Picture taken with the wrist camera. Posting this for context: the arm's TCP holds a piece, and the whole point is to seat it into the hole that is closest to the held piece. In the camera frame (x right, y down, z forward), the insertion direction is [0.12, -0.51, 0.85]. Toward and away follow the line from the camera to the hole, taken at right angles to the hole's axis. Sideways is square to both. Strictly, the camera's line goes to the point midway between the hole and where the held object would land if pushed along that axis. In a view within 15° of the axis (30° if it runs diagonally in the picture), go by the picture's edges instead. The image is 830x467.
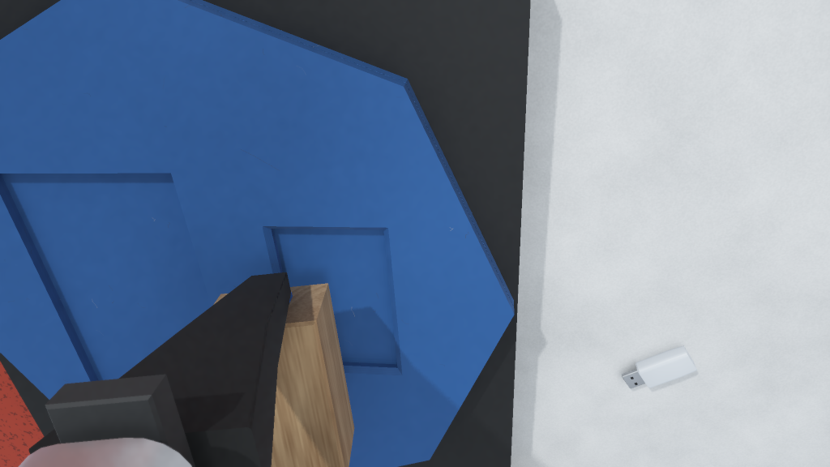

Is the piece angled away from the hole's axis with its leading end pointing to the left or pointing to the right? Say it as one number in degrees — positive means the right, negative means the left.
-3

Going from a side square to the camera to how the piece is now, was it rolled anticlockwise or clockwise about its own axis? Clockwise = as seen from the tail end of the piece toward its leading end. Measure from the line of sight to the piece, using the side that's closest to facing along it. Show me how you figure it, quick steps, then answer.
Across its leading end, its midline runs from (243,367) to (339,358)
Square to the camera, that would run from (244,347) to (337,377)
So it's rolled about 27° anticlockwise
Answer: anticlockwise

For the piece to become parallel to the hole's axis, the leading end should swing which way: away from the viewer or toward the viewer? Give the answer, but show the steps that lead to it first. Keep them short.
Leading end at (291,362)
20 mm back along its center line: (278,400)
If it were straight, that would be at (271,408)
The difference has a component of 9.1 px toward the viewer
At about 2.16 px/mm, that's 9.1 / 2.16 = 4.2 mm
Its tail end leans asin(4.2 / 20) = 12° that way, so its leading end points away from the viewer
Answer: toward

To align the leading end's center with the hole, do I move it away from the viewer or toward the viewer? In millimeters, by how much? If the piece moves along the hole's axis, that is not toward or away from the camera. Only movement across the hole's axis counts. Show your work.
Leading end at (291,362), hole at (337,306)
Gap along the axis ≈ 18.1 mm
Pushed straight in, it lands at (307,327)
Its miss has a component of 31.5 px away from the viewer
Scale that way ≈ 2.09 px/mm
Offset = 31.5 / 2.09 = 15.1 mm
Answer: toward, 15.1 mm

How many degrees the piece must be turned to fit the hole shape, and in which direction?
3° clockwise

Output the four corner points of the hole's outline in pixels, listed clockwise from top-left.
(269,231), (382,232), (396,371), (298,366)

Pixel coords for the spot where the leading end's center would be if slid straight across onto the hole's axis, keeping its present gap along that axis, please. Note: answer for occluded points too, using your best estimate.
(323,340)
